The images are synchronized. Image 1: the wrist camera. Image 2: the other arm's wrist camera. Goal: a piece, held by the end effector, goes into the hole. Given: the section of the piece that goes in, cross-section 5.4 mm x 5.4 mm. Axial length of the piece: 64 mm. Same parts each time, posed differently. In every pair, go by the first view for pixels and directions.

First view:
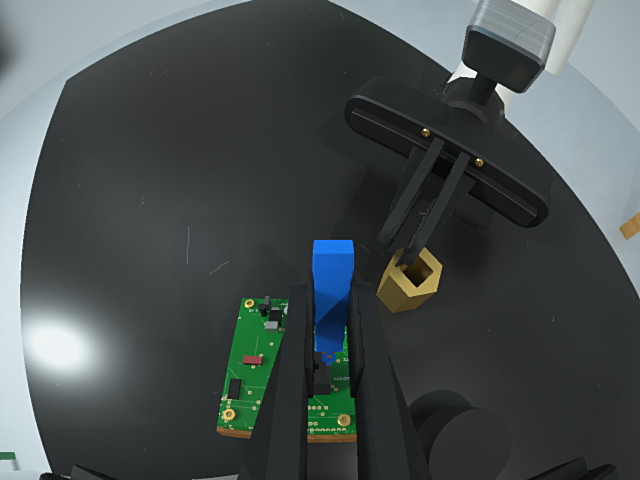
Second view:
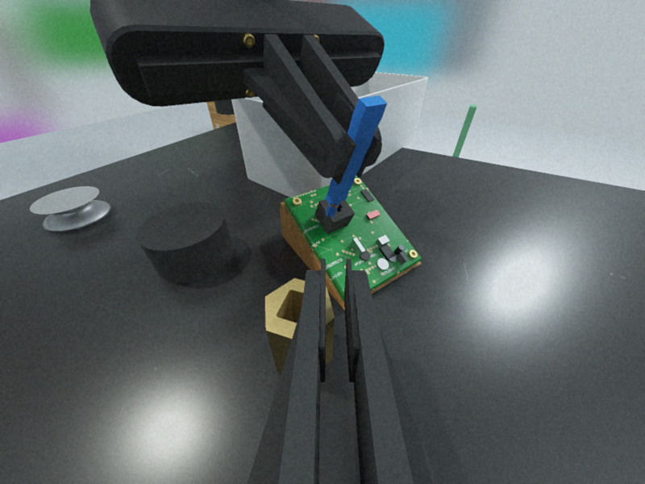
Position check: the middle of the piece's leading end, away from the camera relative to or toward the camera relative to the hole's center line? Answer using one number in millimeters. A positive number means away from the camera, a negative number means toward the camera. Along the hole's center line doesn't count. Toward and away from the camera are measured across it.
+2.5
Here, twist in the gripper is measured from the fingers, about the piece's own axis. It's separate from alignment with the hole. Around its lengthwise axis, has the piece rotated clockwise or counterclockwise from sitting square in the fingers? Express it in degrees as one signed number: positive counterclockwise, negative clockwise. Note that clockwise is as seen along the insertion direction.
0
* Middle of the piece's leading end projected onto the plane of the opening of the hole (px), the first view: (328, 360)
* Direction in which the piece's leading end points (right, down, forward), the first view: [0.00, 0.75, 0.67]
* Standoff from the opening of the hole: 1.1 mm

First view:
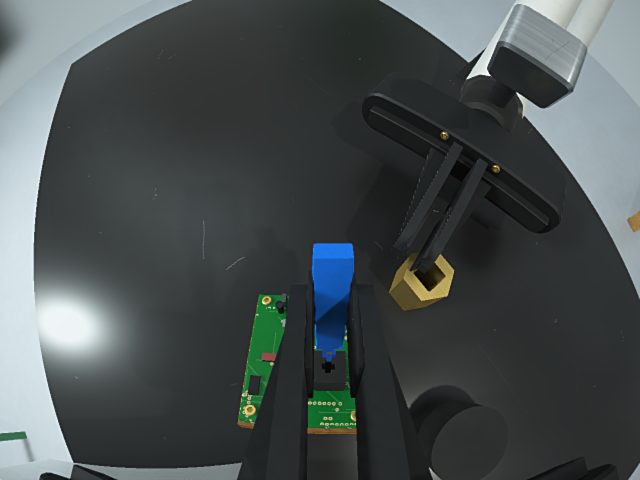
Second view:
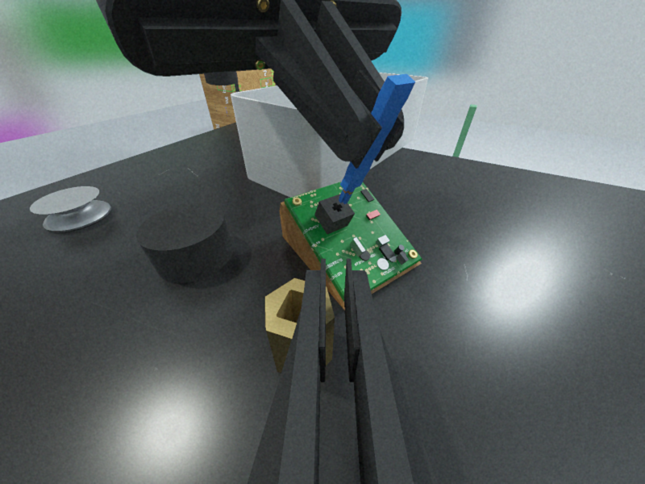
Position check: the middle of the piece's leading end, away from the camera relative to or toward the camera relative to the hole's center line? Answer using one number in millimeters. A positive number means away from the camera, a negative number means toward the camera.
+1.8
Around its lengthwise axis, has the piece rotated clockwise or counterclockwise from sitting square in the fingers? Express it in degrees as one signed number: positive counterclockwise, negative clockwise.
0
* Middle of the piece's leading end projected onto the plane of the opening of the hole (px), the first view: (328, 362)
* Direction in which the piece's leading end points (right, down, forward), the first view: [0.01, 0.71, 0.70]
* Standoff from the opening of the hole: 8.7 mm

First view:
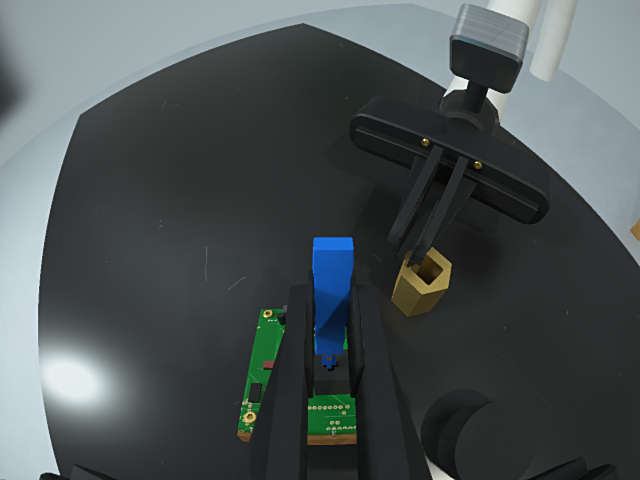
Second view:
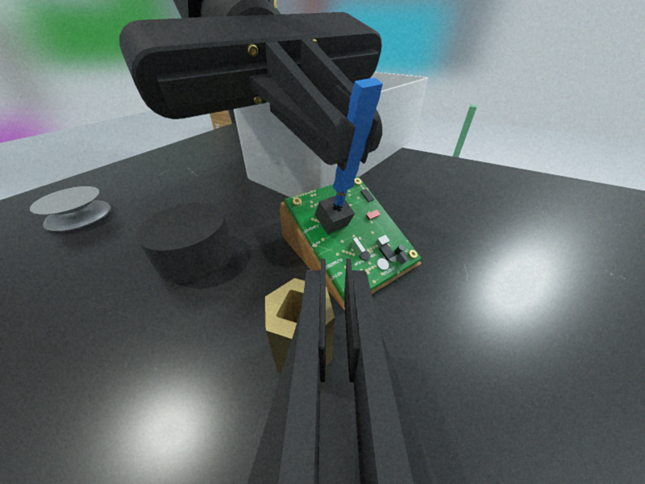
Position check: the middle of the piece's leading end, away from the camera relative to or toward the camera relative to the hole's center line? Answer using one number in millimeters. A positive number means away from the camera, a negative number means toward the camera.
-0.8
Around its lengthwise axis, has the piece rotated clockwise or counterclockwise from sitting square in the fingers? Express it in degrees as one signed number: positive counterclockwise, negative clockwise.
0
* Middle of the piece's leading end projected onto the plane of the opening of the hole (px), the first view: (329, 366)
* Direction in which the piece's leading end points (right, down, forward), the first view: [0.01, 0.77, 0.64]
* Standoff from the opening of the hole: 2.7 mm

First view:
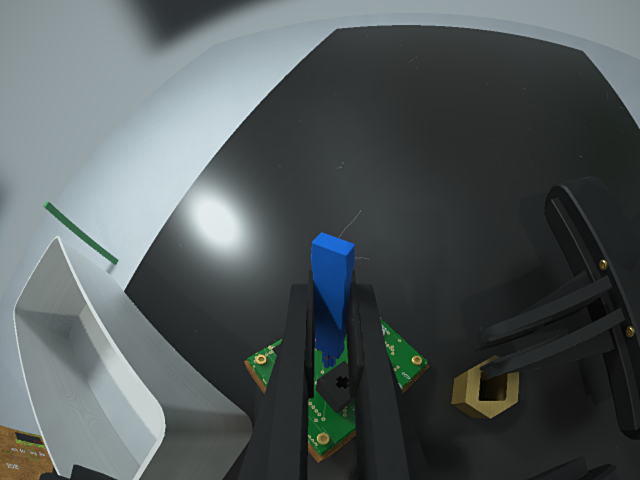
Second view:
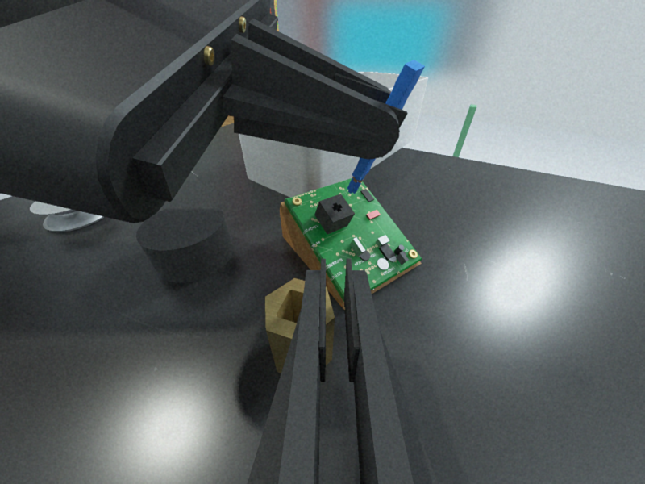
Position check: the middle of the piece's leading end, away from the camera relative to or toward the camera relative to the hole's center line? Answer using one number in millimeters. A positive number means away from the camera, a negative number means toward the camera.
+3.0
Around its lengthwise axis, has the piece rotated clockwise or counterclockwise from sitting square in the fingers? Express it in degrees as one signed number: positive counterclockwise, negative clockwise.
-30
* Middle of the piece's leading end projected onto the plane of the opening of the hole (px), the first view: (326, 371)
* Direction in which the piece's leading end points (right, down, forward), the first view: [0.01, 0.77, 0.64]
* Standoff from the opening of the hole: 9.2 mm
